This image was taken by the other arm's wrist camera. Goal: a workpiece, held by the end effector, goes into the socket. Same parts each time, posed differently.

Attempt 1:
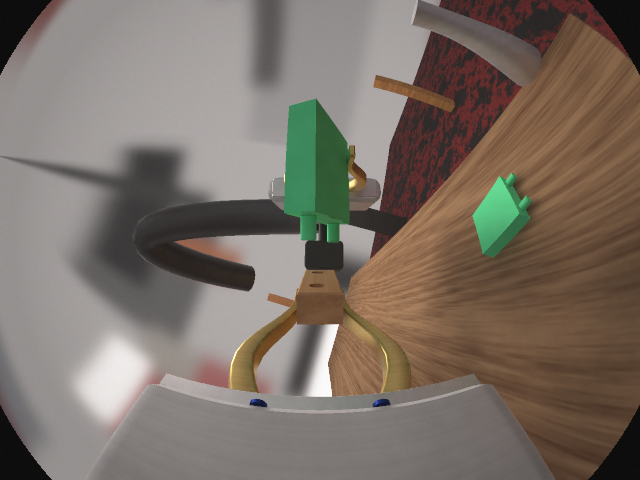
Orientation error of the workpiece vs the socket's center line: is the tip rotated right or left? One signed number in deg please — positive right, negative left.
0
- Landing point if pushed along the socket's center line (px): [322, 279]

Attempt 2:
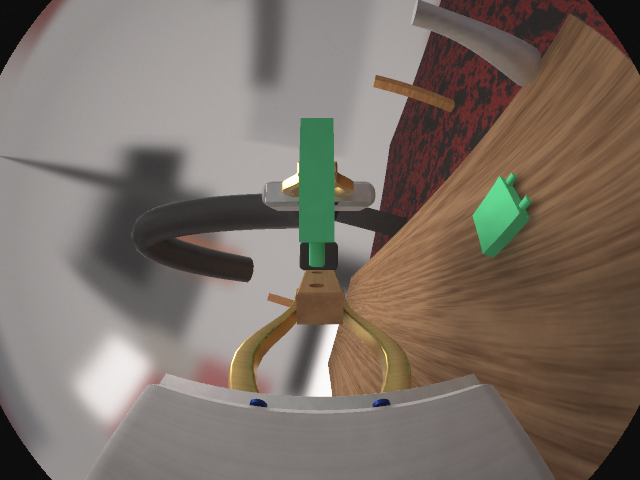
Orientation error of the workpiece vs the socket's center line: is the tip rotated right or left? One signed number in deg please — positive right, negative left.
0
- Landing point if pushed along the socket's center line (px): [317, 278]

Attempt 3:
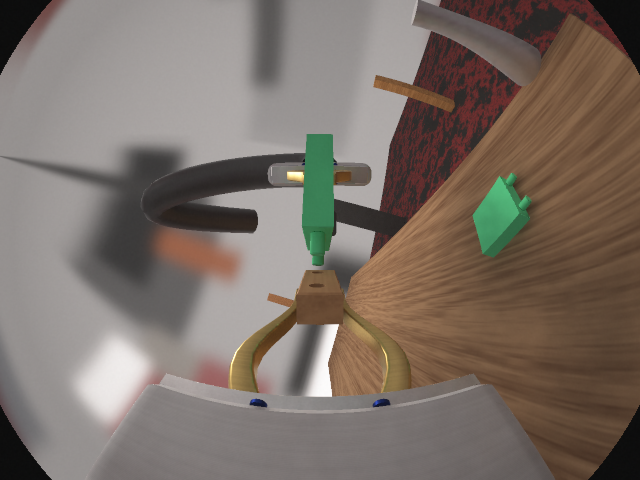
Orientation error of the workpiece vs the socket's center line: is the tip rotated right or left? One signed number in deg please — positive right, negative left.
-1
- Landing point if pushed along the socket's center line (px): [317, 275]

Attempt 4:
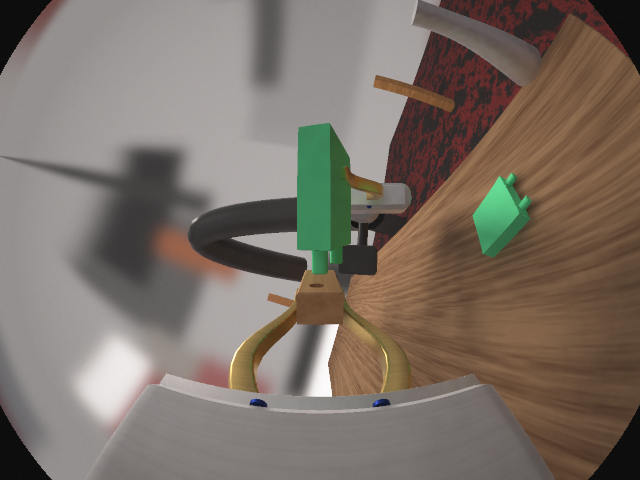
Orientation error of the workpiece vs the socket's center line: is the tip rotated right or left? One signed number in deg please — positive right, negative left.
0
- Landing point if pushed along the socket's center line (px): [329, 278]

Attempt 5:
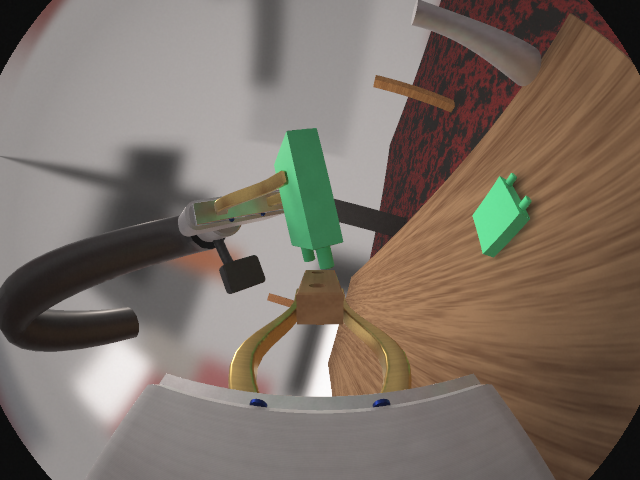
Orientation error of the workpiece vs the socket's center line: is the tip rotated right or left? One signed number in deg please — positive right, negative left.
13
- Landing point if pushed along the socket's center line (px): [317, 275]

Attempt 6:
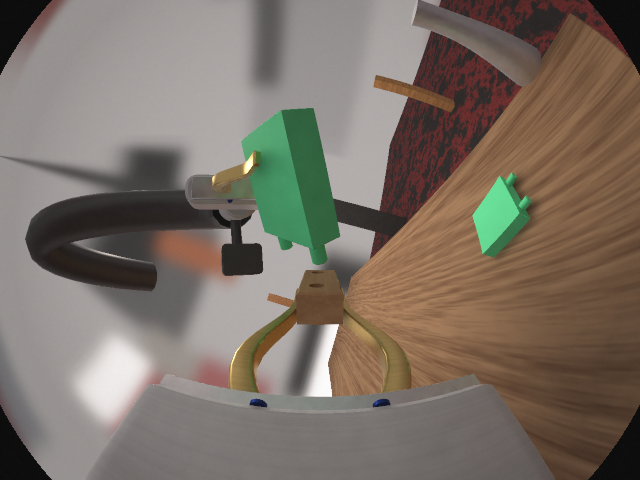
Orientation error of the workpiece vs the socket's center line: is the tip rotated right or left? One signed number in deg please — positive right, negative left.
13
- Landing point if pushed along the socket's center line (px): [301, 278]

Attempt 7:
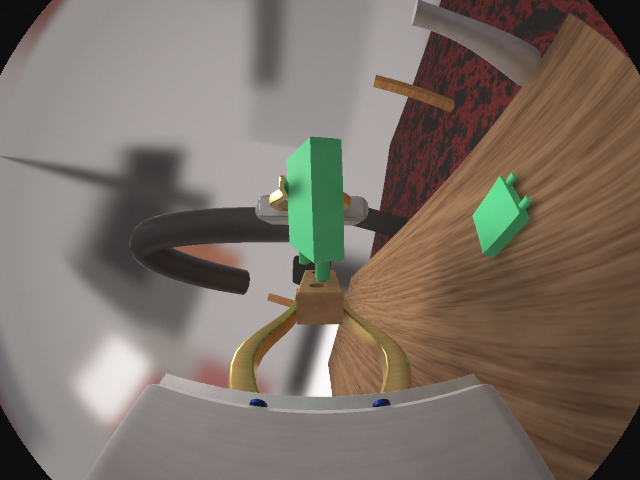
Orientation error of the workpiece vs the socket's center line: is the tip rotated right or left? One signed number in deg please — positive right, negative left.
2
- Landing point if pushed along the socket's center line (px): [313, 275]

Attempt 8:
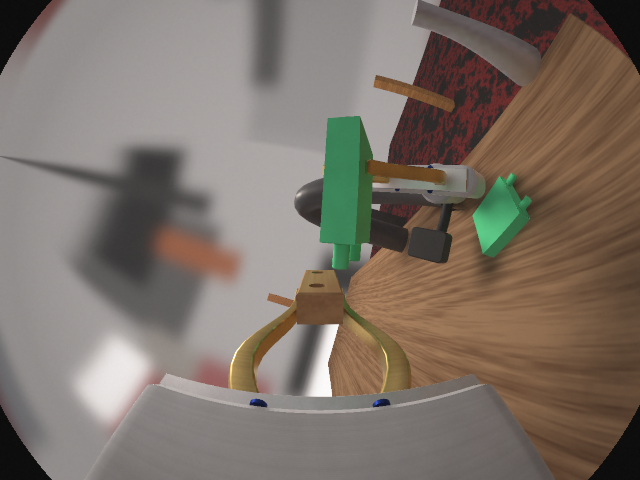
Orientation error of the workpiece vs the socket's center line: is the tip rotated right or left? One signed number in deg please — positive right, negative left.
-4
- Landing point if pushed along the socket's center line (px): [347, 279]
